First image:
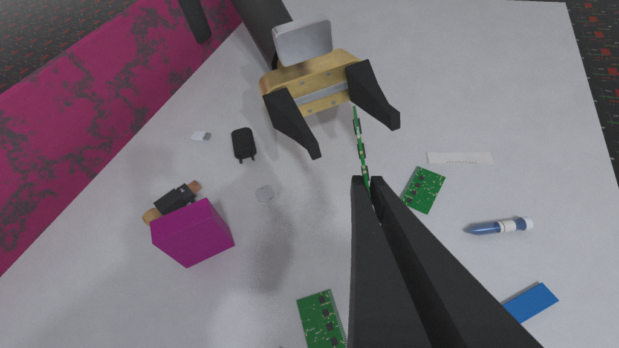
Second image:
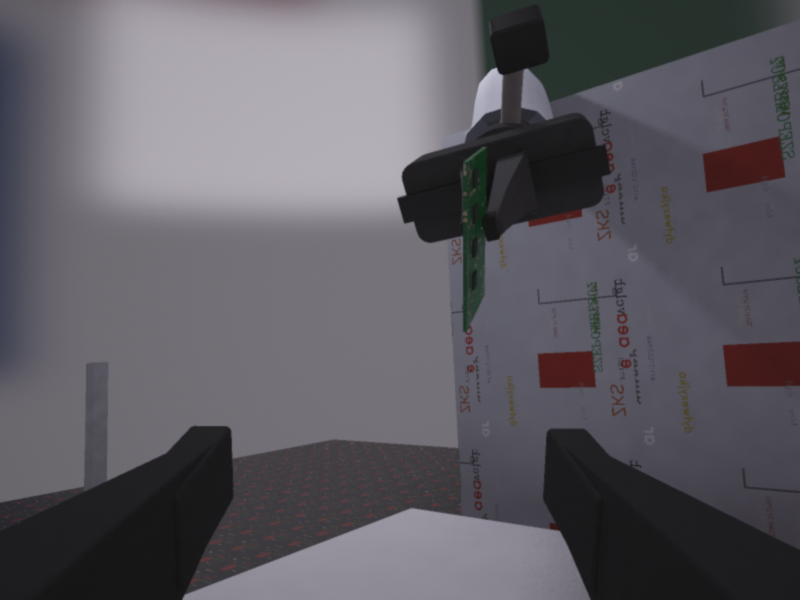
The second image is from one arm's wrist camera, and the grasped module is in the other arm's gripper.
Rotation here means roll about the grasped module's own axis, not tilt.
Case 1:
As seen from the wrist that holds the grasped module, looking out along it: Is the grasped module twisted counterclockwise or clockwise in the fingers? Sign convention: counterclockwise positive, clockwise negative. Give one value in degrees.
15

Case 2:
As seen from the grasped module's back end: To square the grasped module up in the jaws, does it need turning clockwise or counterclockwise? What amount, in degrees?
clockwise, 15°

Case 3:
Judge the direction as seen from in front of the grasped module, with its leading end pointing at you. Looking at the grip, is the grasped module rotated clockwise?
yes

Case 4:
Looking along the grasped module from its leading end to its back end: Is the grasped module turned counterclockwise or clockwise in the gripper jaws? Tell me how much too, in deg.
clockwise, 15°
